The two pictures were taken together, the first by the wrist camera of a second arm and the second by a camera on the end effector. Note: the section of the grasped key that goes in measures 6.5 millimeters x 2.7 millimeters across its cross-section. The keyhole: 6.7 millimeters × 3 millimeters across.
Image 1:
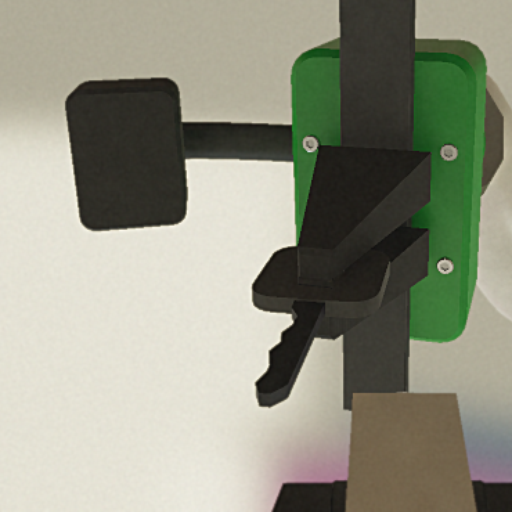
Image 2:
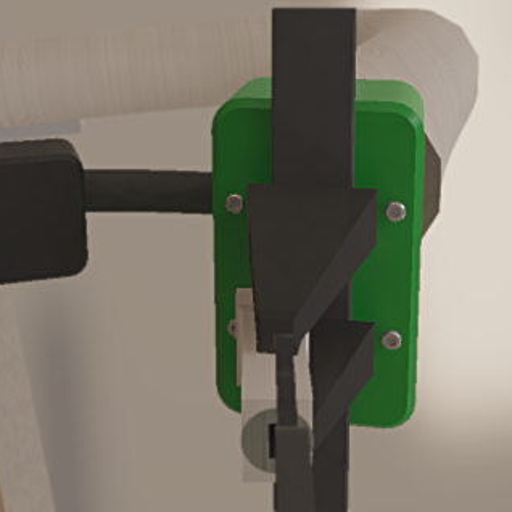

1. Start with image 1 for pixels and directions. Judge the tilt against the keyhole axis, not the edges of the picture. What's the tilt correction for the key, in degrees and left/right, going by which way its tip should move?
8° right
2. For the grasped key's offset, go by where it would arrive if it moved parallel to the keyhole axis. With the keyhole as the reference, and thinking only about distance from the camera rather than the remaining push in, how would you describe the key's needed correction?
Closer to the camera
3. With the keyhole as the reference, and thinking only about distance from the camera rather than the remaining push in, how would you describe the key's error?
Further from the camera than the target
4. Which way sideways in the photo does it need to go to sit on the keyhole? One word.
right
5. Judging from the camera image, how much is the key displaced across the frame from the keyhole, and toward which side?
22.6 mm toward the left
